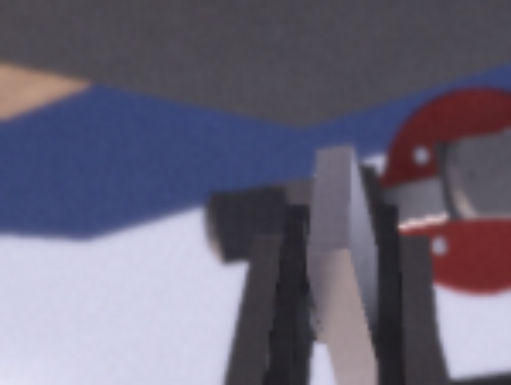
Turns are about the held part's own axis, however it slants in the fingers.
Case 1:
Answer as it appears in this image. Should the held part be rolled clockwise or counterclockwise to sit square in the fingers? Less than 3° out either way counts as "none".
Clockwise
